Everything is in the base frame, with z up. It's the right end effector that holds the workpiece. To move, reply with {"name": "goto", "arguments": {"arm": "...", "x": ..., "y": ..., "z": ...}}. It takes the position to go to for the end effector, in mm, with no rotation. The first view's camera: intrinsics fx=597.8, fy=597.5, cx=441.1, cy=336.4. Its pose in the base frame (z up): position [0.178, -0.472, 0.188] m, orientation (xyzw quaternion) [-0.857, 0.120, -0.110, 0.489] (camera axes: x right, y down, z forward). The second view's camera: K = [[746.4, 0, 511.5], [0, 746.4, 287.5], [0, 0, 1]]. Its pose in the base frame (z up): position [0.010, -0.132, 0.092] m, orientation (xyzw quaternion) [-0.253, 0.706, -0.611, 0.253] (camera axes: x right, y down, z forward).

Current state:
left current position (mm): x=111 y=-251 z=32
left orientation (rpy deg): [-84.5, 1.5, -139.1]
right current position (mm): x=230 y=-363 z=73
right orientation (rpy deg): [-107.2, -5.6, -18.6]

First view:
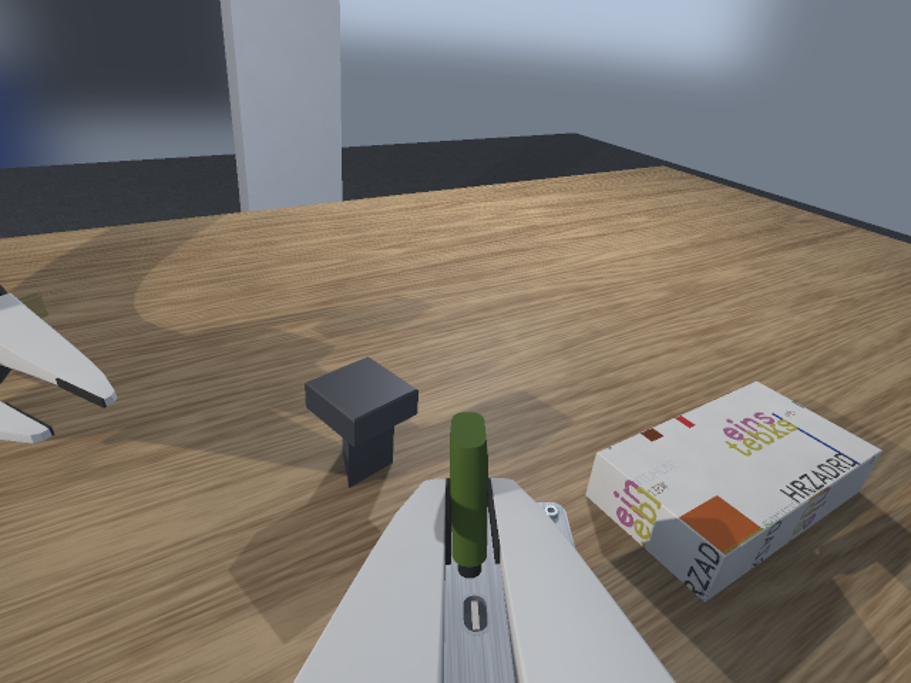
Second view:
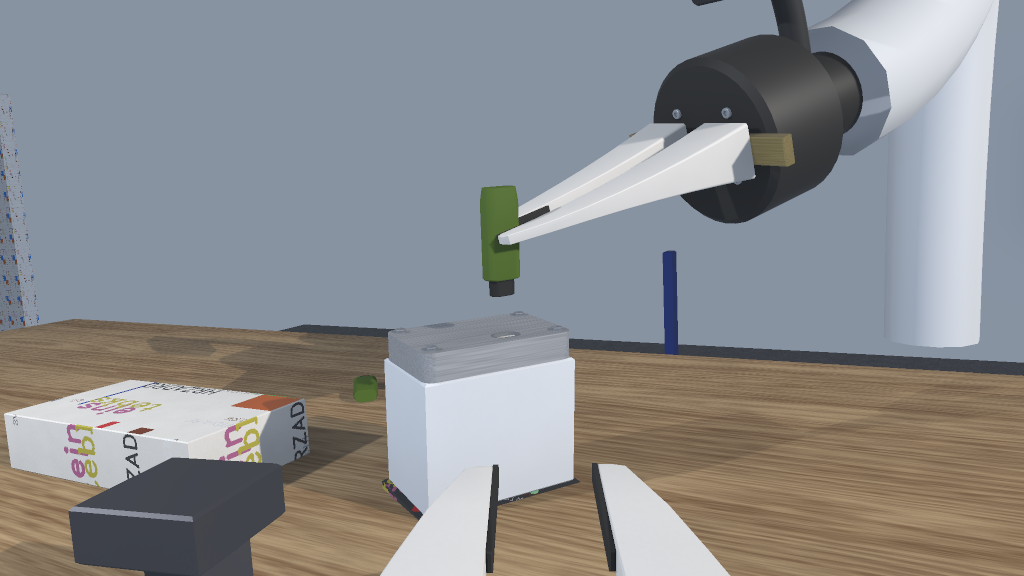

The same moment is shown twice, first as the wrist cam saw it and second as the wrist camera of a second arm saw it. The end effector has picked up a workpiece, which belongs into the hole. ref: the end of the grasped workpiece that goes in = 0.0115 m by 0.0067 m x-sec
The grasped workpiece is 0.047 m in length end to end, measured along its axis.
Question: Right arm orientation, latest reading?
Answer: [-107.2, -5.6, -18.6]
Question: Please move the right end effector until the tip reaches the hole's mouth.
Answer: {"name": "goto", "arguments": {"arm": "right", "x": 232, "y": -367, "z": 54}}
